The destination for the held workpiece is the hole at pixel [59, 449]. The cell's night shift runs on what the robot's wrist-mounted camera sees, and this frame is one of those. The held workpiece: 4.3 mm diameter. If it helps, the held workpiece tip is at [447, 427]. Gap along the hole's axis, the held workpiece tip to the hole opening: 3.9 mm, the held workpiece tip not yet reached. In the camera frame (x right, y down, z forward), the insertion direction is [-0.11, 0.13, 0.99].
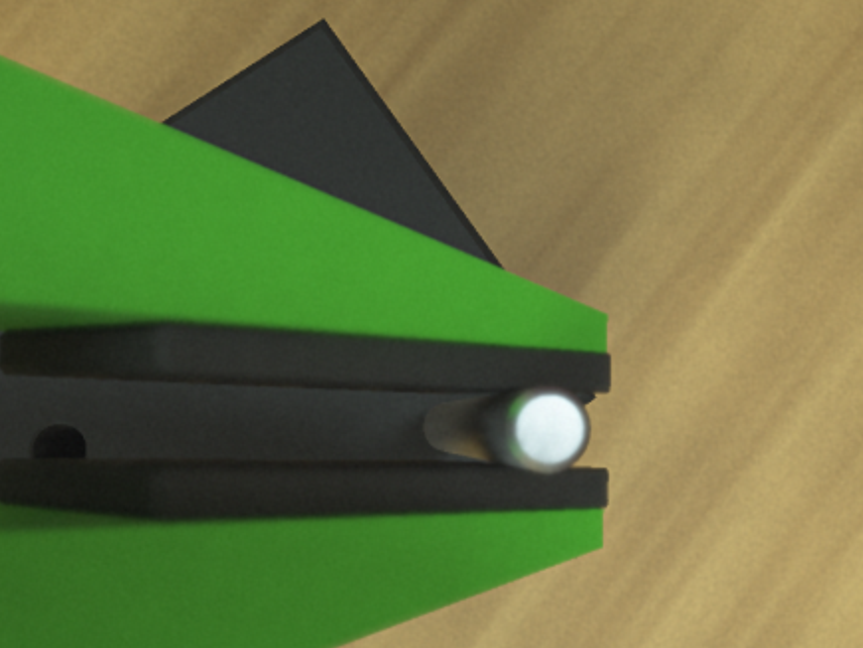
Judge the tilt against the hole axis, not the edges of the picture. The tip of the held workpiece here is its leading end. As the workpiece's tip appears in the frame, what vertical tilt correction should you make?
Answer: Tip tilted down
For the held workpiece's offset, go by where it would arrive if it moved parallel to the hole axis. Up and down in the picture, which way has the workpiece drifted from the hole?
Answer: Up
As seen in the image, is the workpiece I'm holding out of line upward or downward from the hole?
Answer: upward
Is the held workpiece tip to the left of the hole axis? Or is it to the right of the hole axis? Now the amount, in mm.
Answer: 33.8 mm right
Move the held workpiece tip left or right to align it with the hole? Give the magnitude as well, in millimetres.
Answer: 33.8 mm left
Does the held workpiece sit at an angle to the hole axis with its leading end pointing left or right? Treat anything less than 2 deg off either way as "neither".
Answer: neither
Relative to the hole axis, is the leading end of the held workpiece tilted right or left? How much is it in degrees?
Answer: 1 deg left
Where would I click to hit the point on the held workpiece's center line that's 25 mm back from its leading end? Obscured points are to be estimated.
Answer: [478, 427]
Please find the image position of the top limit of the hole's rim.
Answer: [60, 423]
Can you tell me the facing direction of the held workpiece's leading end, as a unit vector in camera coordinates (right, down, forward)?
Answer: [-0.12, 0.03, 0.99]
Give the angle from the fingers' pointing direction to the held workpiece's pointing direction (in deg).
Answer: 52
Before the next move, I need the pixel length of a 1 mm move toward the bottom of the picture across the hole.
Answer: 11.4
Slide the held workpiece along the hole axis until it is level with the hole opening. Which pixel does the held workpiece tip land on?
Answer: [444, 431]
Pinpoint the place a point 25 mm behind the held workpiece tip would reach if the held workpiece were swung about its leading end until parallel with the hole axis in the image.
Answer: [474, 391]
